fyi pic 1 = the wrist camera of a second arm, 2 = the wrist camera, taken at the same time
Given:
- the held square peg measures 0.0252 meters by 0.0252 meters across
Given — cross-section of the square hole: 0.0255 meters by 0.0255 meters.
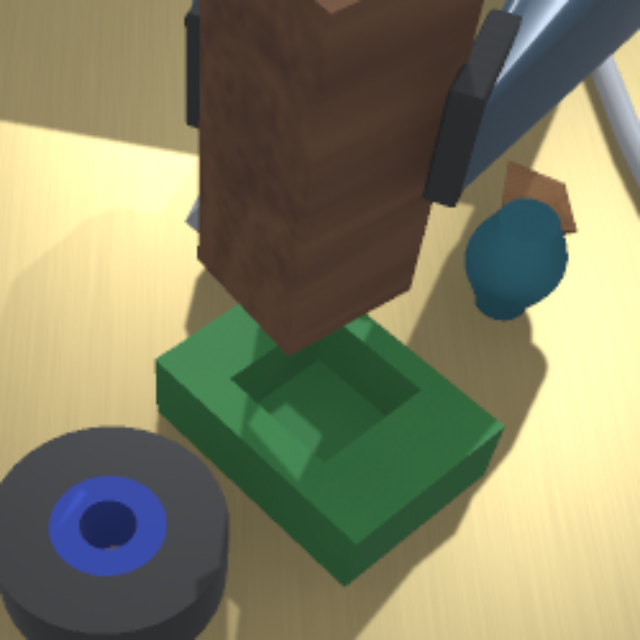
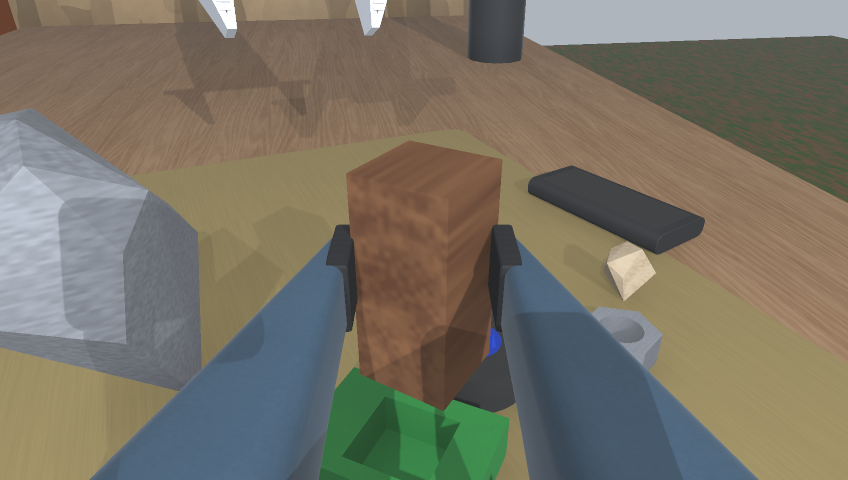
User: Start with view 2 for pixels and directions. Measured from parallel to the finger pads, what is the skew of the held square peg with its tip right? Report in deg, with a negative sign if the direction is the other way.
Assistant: 0

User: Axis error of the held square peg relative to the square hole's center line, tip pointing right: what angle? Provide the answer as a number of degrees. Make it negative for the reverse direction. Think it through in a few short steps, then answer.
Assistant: Tip at (426, 363)
50 mm back along its center line: (426, 192)
If it were straight, that would be at (426, 192)
The difference has a component of 0.0 px left
At about 4.41 px/mm, that's 0.0 / 4.41 = 0.0 mm
Its rear end leans asin(0.0 / 50) = 0° that way
=> 0

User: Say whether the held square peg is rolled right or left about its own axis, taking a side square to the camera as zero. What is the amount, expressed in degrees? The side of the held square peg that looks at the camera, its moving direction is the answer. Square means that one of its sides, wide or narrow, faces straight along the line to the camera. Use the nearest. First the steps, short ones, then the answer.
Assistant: Across its tip, its midline runs from (387, 347) to (467, 380)
Square to the camera, that would run from (379, 363) to (473, 363)
So it's rolled about 31° left
=> Left, 31°

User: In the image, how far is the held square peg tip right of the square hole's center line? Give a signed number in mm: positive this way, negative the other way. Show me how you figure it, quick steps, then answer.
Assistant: Tip at (426, 363), square hole at (403, 438)
Gap along the axis ≈ 26.6 mm
Pushed straight in, it lands at (425, 434)
Its miss has a component of 22.9 px right
Scale that way ≈ 3.45 px/mm
Offset = 22.9 / 3.45 = 6.6 mm
=> 6.6

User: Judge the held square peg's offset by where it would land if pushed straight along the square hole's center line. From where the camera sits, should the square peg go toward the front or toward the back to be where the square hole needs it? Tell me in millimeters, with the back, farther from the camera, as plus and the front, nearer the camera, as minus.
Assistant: -1.6 mm

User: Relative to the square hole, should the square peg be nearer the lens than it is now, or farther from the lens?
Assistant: Nearer

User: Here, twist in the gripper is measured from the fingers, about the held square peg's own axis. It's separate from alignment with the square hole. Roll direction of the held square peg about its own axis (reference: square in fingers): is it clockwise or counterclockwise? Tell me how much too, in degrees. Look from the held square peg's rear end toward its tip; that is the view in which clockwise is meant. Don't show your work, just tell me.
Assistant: Clockwise, 31°

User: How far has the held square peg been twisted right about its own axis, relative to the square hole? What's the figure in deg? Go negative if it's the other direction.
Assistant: -6

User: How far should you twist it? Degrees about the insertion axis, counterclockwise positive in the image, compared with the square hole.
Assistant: +6
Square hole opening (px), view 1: (325, 384)
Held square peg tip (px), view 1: (303, 274)
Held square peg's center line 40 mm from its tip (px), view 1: (332, 50)
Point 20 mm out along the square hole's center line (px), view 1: (339, 308)
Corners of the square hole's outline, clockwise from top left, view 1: (229, 378), (326, 311), (421, 390), (324, 463)
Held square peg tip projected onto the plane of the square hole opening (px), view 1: (289, 379)
